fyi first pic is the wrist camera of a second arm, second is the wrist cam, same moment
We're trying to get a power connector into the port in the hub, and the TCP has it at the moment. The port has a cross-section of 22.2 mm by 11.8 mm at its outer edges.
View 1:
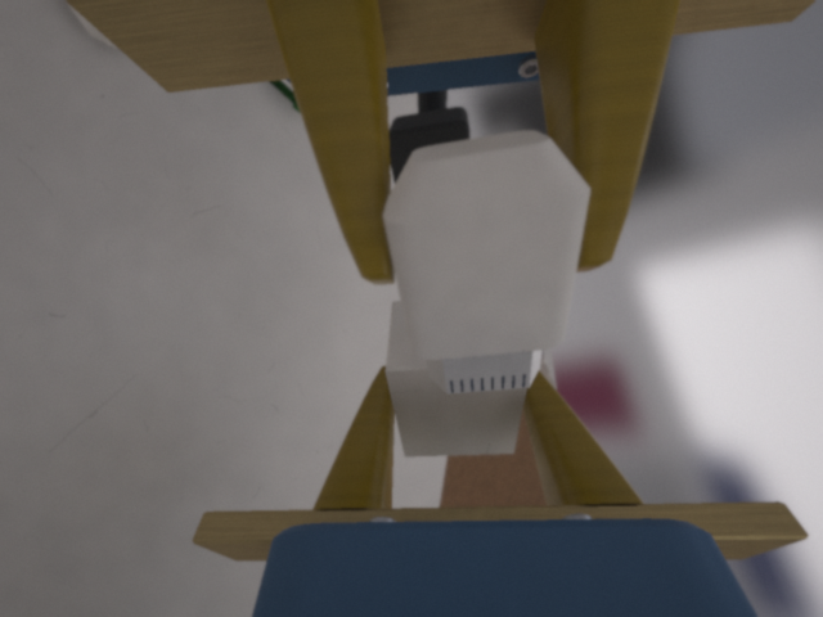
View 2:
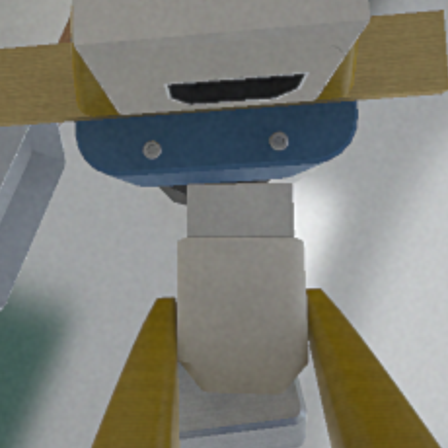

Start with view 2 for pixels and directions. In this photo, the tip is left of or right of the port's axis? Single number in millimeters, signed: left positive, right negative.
+0.5
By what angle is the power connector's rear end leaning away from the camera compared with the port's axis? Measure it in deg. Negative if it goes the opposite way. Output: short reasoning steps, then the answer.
If it were straight, the power connector would be seen about 83° from end-on
It's seen about 80° from end-on
Its rear end leans 83 - 80 = 3° closer to the camera, so its tip points farther from the camera
Answer: -3
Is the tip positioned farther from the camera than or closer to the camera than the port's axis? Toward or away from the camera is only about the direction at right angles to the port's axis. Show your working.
View 2: tip at [237, 187], port at [233, 90]
View 1: tip at [482, 369], port at [463, 338]
Let g be the gap along the axis, d the offset away from view 2's camera, and s the offset to the right in view 2
s ≈ -0.5 mm
In view 2 it looks 20.7 mm out along the axis: 0.95 g + 0.32 d = 20.7
In view 1 it looks -6.2 mm out along the axis: 0.72 g - 0.68 d + 0.13 s = -6.2
Solving: g = 13.8 mm, d = 23.7 mm
Answer: farther
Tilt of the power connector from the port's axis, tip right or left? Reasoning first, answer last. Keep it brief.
Tip at [237, 187]
30 mm back along its center line: [240, 329]
If it were straight, that would be at [247, 329]
The difference has a component of 7.1 px left
At about 4.83 px/mm, that's 7.1 / 4.83 = 1.5 mm
Its rear end leans asin(1.5 / 30) = 3° that way, so its tip points right
Answer: right
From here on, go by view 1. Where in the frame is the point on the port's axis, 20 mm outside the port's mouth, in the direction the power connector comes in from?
[463, 280]
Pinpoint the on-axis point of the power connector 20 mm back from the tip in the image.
[480, 286]
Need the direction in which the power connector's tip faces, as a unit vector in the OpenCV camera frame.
[0.16, 0.80, 0.58]
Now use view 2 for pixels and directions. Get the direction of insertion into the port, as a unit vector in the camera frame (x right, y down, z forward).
[-0.05, -0.99, 0.13]
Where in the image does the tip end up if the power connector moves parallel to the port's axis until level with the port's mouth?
[233, 125]
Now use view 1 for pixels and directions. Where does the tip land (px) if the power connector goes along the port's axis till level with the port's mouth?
[480, 409]
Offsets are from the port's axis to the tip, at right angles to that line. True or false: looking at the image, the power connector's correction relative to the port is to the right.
False
